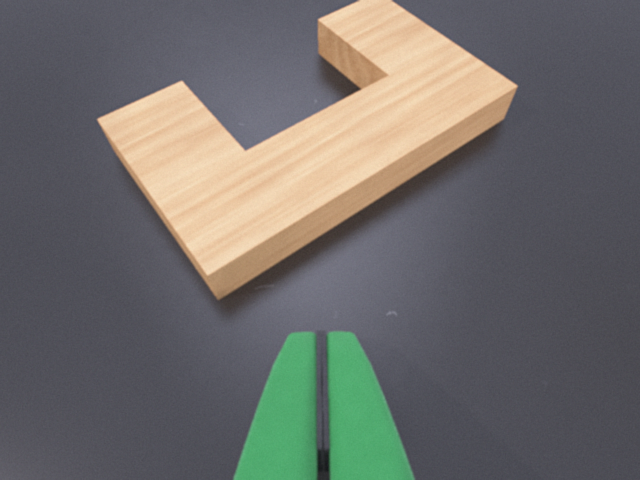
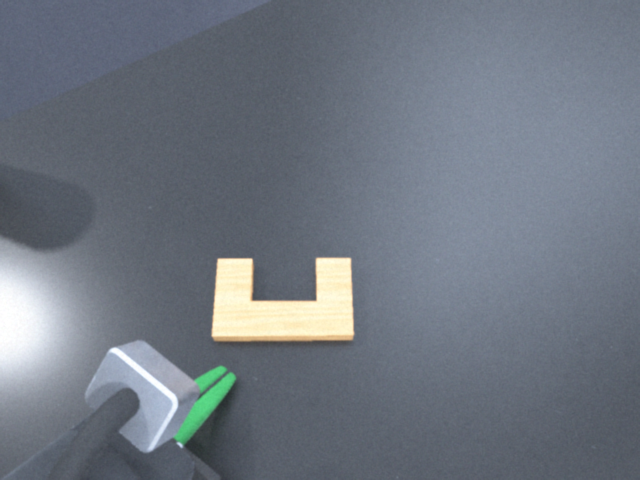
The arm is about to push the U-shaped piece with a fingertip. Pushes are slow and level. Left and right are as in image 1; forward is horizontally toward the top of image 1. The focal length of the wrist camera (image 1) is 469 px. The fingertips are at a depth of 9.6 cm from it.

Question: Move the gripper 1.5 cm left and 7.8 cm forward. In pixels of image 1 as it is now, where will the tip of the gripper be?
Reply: (270, 86)

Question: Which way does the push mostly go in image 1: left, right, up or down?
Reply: up

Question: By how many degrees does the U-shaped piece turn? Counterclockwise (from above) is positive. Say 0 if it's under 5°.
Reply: -41
